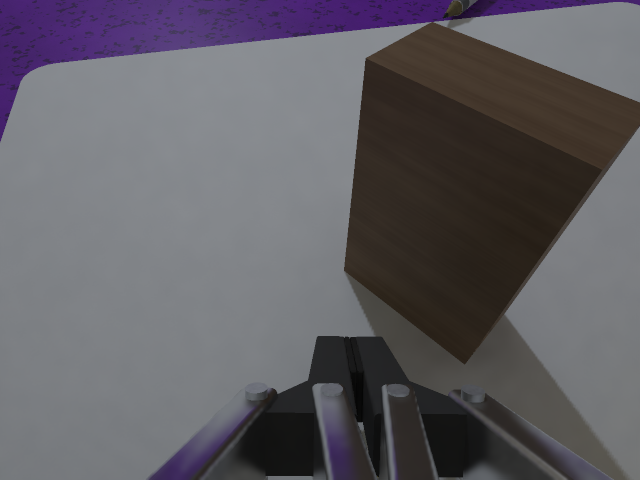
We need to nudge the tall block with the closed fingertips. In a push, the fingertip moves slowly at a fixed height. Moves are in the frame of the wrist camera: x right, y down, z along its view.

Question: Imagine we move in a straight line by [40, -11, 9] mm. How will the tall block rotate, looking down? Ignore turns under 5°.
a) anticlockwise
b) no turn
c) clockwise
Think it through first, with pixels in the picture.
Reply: The push goes from [349, 358] to [473, 316].
In the picture, it goes mostly right.
The center of mass is at [450, 214]. Projected to the push's height, it's at [429, 269].
The push's line passes below the center of mass.
Pushing right, below the center of mass, turns it counterclockwise.
Answer: a

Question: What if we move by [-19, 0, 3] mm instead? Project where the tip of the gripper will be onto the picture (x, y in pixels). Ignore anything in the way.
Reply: [285, 355]

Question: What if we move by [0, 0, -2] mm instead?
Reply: [349, 359]

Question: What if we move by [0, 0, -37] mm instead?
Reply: [362, 410]

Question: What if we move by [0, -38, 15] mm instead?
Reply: [346, 228]

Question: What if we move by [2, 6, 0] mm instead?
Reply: [356, 379]

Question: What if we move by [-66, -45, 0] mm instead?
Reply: [124, 205]
